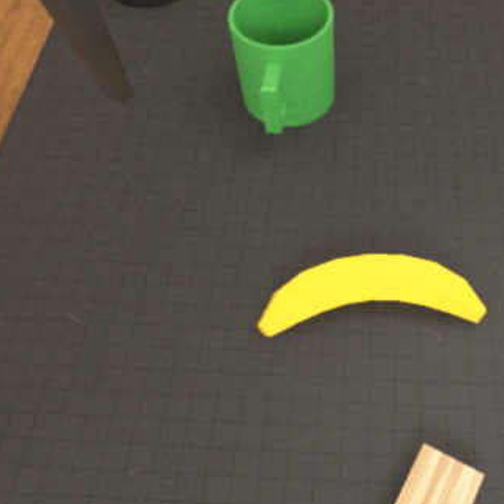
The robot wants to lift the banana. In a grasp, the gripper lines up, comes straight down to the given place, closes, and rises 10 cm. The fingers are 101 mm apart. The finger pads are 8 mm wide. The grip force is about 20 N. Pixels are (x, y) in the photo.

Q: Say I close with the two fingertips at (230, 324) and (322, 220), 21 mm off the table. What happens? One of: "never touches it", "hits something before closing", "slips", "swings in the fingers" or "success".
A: never touches it
